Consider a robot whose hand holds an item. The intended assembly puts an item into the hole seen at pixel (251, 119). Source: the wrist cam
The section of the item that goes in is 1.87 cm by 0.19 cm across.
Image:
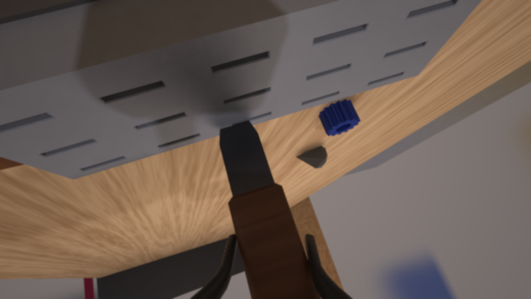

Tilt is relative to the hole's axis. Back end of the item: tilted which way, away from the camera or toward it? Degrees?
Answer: Toward the camera, 5°
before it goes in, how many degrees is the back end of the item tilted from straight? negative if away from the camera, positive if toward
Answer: +5°
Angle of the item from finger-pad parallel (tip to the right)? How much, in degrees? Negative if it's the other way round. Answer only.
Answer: -18
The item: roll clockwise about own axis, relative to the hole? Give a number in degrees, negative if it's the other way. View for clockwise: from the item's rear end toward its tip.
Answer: 0
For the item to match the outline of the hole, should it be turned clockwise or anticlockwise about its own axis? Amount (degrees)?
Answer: 0°
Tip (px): (234, 125)
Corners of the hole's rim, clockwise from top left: (231, 123), (271, 112), (271, 114), (232, 126)
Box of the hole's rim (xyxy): [231, 112, 271, 126]
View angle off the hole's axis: 64°
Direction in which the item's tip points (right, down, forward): [-0.30, -0.86, 0.42]
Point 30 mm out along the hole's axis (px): (271, 176)
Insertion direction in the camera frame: [-0.31, -0.89, 0.33]
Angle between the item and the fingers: 49°
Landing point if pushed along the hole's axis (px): (234, 124)
